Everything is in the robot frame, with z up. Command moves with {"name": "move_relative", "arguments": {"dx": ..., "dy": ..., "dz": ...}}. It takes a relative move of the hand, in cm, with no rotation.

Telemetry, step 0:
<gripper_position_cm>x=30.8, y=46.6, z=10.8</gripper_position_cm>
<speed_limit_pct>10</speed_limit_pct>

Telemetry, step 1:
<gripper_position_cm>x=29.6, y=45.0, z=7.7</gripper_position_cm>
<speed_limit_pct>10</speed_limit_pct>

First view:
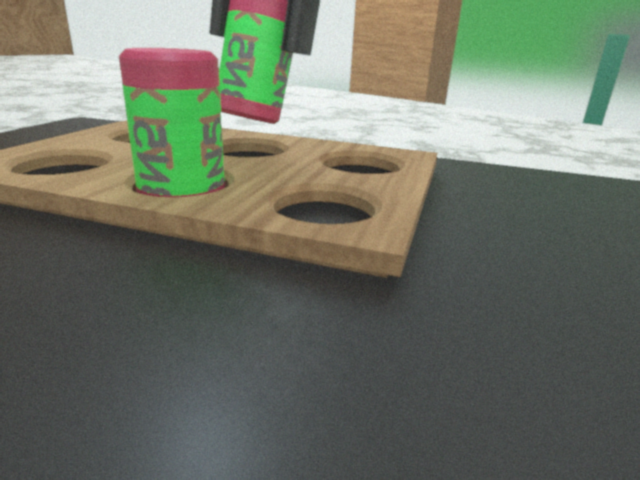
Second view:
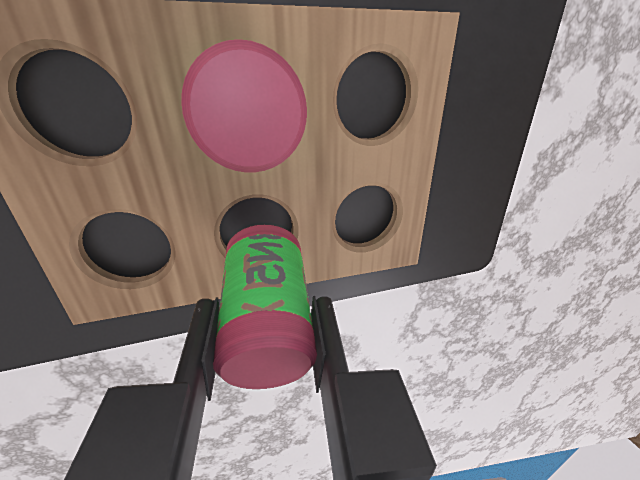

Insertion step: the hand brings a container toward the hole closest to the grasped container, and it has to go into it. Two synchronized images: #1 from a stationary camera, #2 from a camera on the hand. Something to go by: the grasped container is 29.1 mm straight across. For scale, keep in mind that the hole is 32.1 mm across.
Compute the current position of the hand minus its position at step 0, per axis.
x=-1.2, y=-1.6, z=-3.1
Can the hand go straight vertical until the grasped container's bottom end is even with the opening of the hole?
{"name": "move_relative", "arguments": {"dx": 0.0, "dy": 0.0, "dz": -1.2}}
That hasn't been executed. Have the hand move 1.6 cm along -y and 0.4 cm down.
{"name": "move_relative", "arguments": {"dx": 0.0, "dy": -1.6, "dz": -0.4}}
